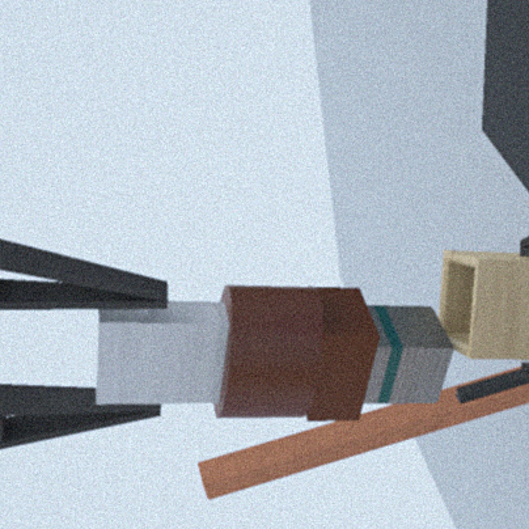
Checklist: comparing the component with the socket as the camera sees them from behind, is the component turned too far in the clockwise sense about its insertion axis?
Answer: Yes
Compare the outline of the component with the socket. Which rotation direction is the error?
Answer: Clockwise
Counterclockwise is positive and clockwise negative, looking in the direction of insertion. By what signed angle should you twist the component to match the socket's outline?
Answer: +27°
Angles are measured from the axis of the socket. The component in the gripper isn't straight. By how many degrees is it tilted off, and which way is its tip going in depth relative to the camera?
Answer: 2°, tip away from the camera
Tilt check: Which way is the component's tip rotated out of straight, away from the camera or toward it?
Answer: The tip is rotated 2° away from the camera.
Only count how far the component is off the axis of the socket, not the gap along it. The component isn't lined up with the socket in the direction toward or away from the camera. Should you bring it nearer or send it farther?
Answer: Nearer
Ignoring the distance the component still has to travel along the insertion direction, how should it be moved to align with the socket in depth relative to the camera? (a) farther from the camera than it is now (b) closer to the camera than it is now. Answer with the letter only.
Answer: b
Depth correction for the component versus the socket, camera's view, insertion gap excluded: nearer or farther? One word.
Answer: nearer
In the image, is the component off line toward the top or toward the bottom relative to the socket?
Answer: Toward the bottom
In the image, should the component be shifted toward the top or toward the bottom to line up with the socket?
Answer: Toward the top
